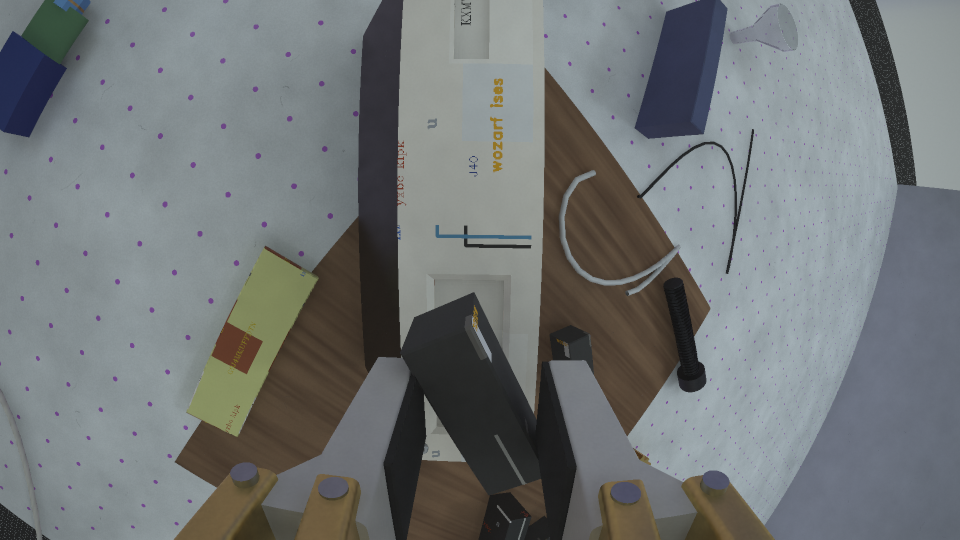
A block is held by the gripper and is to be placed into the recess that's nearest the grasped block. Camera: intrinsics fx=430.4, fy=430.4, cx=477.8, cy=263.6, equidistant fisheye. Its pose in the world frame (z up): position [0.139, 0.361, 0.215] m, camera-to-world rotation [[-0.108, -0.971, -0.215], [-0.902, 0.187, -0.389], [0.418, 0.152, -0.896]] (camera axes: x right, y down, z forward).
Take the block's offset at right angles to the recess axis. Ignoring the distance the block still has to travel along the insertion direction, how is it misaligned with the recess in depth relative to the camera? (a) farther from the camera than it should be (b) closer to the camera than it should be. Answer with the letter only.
b
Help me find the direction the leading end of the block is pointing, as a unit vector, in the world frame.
[0.05, -0.44, -0.90]
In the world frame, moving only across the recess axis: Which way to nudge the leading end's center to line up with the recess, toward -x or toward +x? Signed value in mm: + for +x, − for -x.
-2.0
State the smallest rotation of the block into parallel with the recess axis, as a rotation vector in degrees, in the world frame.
[0, 6, -3]
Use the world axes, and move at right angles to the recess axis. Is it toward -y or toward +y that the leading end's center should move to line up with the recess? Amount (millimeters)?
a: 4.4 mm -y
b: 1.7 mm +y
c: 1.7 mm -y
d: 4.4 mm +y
d
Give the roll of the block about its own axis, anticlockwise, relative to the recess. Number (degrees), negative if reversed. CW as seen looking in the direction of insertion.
25
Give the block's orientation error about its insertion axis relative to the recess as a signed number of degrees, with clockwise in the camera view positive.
-25°
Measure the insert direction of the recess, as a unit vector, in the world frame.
[-0.06, -0.43, -0.90]
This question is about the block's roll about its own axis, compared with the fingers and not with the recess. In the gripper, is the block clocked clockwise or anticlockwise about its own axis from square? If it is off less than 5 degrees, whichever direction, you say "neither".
anticlockwise
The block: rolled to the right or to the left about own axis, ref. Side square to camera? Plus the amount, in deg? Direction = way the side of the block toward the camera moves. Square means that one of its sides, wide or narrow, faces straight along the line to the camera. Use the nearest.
left, 25 degrees
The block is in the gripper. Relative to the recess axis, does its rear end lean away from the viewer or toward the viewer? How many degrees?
away, 6 degrees
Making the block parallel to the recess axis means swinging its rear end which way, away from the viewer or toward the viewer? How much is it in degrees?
toward, 6 degrees
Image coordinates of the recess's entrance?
(468, 360)
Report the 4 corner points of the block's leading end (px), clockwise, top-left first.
(417, 317), (473, 294), (538, 427), (489, 444)
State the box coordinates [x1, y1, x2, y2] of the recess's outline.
[433, 280, 504, 430]
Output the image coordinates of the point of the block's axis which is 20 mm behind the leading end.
(481, 419)
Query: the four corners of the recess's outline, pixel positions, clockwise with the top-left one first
(433, 280), (504, 281), (499, 430), (436, 429)
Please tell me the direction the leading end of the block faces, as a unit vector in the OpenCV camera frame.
[0.02, -0.27, 0.96]
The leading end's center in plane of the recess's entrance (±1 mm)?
no
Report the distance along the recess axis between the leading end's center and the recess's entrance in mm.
17.8 mm
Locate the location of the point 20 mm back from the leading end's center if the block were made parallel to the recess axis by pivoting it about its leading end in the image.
(480, 412)
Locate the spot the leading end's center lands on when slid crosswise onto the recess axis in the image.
(465, 385)
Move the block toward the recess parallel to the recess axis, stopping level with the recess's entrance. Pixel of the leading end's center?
(482, 353)
